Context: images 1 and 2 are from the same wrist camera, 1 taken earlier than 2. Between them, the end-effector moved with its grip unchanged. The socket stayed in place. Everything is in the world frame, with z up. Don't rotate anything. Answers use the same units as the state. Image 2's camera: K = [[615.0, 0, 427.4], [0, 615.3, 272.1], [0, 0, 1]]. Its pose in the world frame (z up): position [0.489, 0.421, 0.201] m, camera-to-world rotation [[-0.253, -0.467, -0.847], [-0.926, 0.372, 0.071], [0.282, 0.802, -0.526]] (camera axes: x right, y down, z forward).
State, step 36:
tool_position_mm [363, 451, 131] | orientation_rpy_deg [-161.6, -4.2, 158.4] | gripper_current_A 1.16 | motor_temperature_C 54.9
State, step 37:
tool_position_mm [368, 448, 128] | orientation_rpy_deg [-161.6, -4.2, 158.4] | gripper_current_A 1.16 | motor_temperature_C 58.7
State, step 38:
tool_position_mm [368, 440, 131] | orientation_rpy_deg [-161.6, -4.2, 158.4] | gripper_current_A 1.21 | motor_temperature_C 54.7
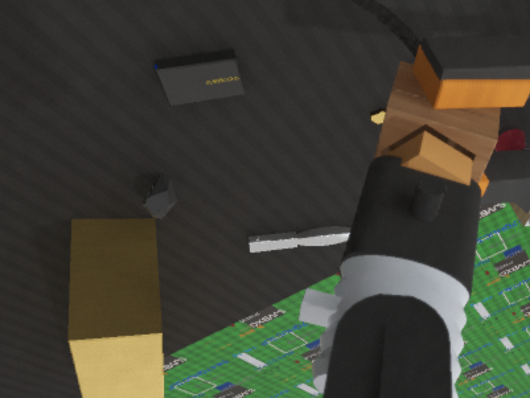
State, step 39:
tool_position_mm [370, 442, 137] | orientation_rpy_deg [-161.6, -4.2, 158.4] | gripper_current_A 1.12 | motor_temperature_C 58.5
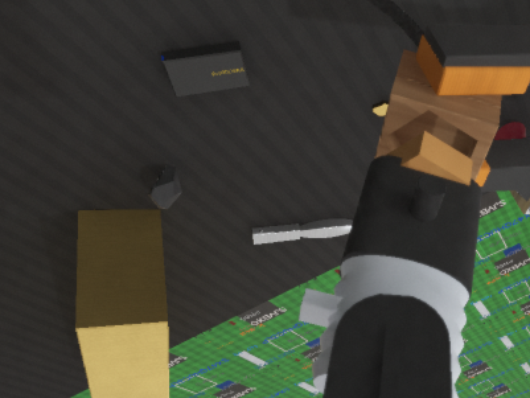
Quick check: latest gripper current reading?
1.12 A

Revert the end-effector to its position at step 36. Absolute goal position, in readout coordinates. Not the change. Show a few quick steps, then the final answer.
Now at [370, 442, 137]
Move by [-7, 9, -6]
x: 370 - 7 = 363
y: 442 + 9 = 451
z: 137 - 6 = 131
So: [363, 451, 131]
